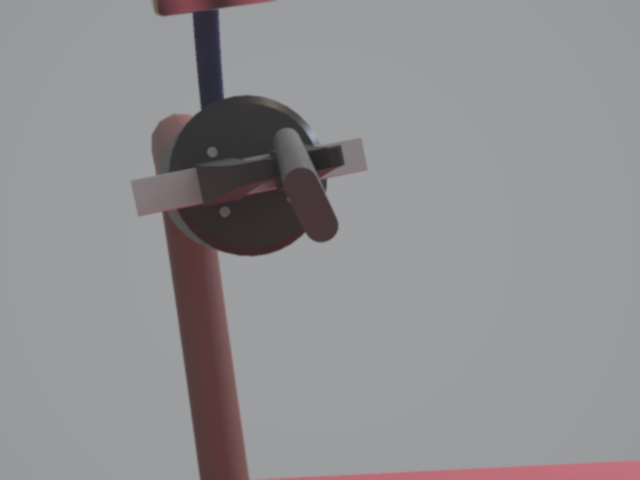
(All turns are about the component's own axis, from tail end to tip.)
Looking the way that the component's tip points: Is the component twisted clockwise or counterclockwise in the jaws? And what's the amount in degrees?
clockwise, 18°
